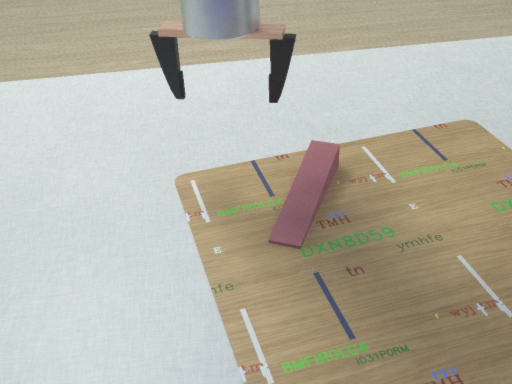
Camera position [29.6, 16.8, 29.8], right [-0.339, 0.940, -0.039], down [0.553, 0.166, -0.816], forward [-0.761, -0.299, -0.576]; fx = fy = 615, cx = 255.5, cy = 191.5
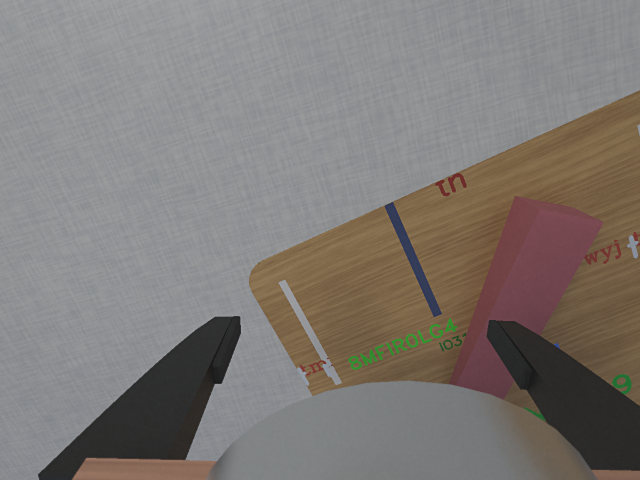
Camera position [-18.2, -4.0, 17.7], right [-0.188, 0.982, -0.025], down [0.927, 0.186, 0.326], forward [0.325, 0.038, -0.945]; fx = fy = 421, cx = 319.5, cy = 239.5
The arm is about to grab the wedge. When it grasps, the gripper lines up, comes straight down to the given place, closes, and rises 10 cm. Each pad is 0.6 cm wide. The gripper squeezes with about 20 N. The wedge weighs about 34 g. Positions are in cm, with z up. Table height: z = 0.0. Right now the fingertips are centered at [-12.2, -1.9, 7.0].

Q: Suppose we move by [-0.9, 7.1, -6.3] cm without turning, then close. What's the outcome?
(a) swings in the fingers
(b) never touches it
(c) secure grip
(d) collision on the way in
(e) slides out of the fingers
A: c

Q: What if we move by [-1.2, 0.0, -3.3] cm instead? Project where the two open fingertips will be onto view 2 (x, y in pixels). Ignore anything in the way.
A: [264, 247] and [465, 249]

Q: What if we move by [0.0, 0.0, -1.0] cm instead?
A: [247, 307] and [475, 310]

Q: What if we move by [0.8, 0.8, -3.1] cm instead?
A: [276, 303] and [470, 306]

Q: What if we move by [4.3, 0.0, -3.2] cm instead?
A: [243, 376] and [423, 379]
